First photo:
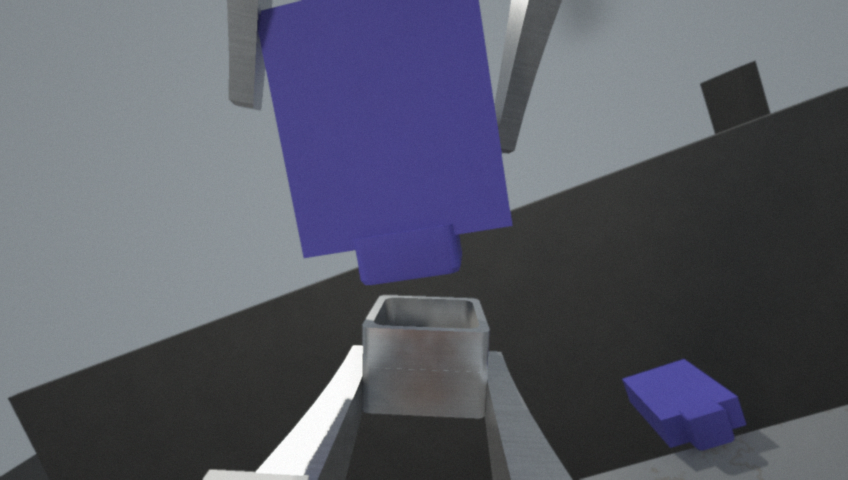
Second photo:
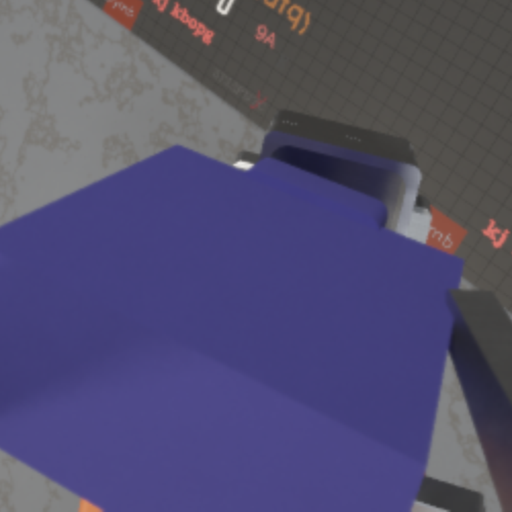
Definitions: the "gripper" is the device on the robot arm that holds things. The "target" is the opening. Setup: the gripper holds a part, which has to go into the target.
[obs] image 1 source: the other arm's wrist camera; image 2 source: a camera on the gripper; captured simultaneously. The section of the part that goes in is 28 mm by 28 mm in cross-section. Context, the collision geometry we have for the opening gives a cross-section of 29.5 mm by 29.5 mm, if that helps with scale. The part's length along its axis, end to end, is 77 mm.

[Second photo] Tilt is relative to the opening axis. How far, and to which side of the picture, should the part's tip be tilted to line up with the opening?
11.0° to the left
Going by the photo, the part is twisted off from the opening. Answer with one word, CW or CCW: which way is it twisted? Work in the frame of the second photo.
CW
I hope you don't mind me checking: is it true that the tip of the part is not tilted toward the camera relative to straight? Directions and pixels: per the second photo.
Yes
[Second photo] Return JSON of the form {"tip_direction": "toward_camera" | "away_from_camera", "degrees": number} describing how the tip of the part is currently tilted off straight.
{"tip_direction": "away_from_camera", "degrees": 1.8}
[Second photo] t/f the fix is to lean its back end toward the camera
false
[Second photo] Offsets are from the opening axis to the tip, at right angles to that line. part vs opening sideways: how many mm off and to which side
4 mm, left
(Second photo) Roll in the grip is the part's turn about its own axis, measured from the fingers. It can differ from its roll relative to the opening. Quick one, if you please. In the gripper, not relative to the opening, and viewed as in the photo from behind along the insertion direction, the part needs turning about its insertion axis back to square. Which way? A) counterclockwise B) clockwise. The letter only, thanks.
A
